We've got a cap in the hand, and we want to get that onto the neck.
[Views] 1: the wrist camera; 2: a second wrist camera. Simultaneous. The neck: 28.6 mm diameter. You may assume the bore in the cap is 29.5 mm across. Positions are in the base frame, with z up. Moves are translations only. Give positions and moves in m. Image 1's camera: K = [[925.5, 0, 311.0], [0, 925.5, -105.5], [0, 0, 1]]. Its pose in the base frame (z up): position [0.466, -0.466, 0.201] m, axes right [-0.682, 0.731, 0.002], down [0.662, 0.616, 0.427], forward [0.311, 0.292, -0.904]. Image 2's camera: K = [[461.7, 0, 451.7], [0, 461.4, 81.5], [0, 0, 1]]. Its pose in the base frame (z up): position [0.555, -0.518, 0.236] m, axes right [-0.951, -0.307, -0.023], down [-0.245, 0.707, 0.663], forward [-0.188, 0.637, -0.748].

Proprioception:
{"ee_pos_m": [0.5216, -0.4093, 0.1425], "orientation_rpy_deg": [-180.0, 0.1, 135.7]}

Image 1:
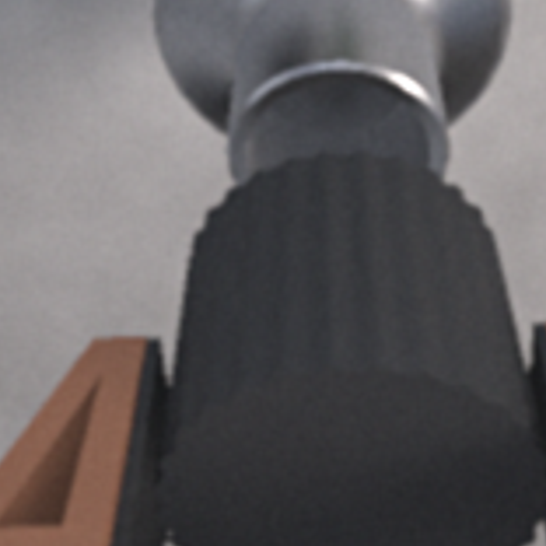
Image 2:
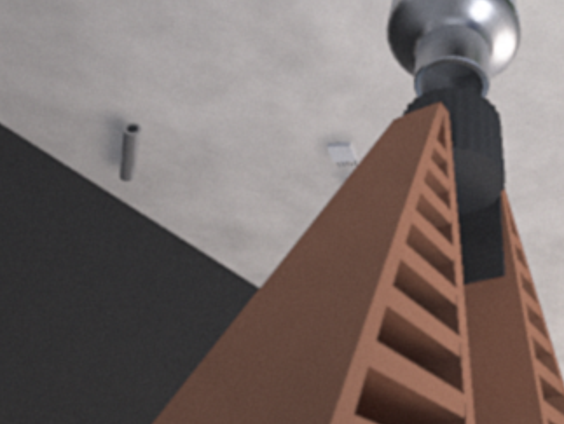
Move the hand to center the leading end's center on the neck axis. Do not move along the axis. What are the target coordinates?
[0.5218, -0.4091, 0.1425]
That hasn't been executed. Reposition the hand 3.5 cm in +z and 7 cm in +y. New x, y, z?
[0.5216, -0.3393, 0.1775]
